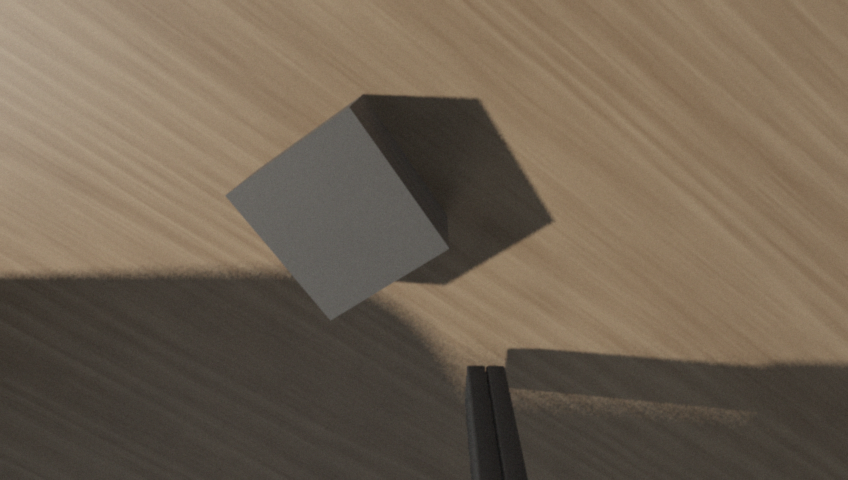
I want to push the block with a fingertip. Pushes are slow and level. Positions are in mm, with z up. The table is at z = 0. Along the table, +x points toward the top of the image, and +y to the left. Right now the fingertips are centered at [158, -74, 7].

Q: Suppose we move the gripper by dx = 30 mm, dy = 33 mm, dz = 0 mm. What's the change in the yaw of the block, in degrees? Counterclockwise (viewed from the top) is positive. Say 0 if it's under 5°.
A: -24

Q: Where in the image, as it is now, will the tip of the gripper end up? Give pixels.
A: [338, 269]
